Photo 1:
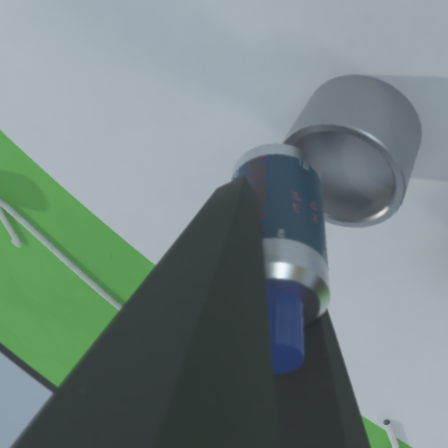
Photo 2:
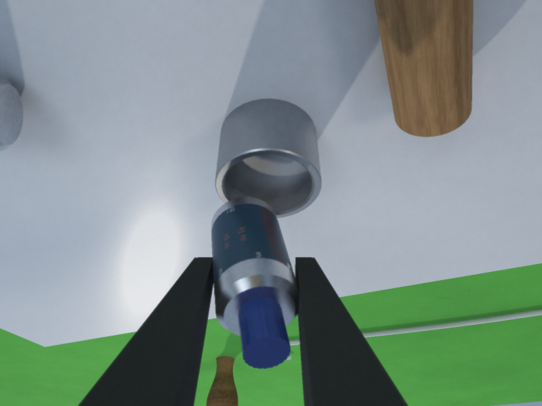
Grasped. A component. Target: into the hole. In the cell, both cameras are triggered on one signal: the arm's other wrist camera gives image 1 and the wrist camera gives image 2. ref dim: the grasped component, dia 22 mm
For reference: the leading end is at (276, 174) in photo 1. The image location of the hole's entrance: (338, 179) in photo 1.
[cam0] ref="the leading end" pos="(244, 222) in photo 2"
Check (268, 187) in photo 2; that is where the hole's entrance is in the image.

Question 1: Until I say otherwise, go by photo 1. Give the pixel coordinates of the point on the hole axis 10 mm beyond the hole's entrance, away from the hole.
(326, 206)

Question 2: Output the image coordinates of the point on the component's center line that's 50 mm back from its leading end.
(273, 346)

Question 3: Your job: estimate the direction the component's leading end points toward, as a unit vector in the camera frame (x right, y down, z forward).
[-0.01, -0.61, 0.80]

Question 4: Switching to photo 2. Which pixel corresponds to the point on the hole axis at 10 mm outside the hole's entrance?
(268, 213)

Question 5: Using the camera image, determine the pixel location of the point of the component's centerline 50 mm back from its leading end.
(265, 343)

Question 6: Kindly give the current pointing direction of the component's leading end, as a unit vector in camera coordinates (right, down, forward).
[-0.15, -0.52, 0.84]

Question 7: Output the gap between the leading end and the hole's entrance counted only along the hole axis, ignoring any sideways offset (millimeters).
4.3 mm

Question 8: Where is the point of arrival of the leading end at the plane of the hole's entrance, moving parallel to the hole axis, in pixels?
(244, 212)

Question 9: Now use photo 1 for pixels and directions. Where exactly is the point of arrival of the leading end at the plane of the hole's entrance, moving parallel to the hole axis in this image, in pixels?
(282, 163)

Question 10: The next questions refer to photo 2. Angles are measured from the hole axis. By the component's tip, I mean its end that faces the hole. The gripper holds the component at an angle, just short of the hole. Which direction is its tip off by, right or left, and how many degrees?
Left, 8 degrees

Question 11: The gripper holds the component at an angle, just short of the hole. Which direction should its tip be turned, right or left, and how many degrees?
Right, 8 degrees

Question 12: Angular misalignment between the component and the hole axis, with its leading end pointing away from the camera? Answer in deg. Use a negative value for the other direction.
+20

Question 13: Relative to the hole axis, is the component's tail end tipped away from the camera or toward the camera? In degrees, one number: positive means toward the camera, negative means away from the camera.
+20

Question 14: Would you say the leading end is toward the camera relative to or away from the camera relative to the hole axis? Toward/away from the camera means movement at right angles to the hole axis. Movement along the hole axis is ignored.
Away

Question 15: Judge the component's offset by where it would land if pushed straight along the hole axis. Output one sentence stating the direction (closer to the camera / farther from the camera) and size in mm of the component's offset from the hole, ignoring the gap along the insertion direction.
The component is 12.9 mm farther from the camera.

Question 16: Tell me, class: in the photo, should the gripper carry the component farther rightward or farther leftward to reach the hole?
It should carry it farther rightward.

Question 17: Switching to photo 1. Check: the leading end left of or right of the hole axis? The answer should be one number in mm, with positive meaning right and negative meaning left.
-14.3

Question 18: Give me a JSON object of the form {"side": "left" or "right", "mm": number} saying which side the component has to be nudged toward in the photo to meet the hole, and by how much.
{"side": "right", "mm": 14.3}
